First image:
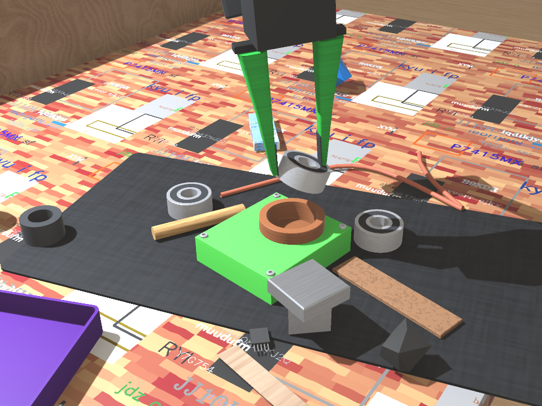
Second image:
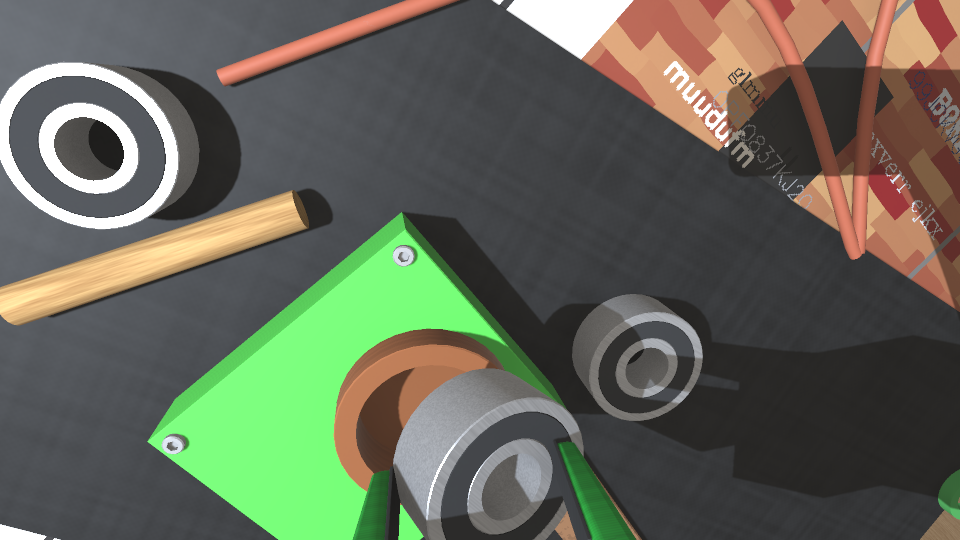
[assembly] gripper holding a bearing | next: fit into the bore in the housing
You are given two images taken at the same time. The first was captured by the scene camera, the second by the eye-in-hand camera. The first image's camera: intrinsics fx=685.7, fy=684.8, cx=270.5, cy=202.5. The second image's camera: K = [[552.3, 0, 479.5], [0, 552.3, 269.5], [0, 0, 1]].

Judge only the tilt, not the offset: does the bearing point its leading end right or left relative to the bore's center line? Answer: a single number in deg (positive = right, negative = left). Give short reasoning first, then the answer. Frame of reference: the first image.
Leading end at x=299, y=180
10 mm back along its center line: x=303, y=170
If it were straight, that would be at x=299, y=170
The difference has a component of 4.0 px right
At about 1.17 px/mm, that's 4.0 / 1.17 = 3.4 mm
Its tail end leans asin(3.4 / 10) = 20° that way, so its leading end points left
Answer: -20

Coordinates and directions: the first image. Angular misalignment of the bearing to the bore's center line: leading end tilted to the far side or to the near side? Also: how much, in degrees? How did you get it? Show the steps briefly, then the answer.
If it were straight, the bearing would be seen about 61° from end-on
It's seen about 69° from end-on
Its tail end leans 69 - 61 = 8° to the far side, so its leading end points to the near side
Answer: Near side, 8°

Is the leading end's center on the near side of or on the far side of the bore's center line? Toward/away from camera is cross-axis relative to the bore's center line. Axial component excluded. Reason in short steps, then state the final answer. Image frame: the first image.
The first image: leading end at x=299, y=180, bore at x=291, y=214
The second image: leading end at x=471, y=448, bore at x=429, y=430
Let g be the gap along the axis, d the offset away from the first image's camera, and s the offset to the right in the first image
s ≈ 6.6 mm
In the first image it looks 29.4 mm out along the axis: 0.85 g + 0.53 d = 29.4
In the second image it looks 6.5 mm out along the axis: 0.56 g - 0.79 d + 0.23 s = 6.5
Solving: g = 26.7 mm, d = 12.6 mm
Answer: Far side
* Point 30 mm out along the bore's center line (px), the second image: x=440, y=497
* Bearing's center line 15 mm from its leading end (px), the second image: x=503, y=479
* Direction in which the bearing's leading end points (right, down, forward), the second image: [-0.52, -0.21, 0.83]
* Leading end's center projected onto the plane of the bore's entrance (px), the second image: x=457, y=395
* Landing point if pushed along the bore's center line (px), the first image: x=299, y=207
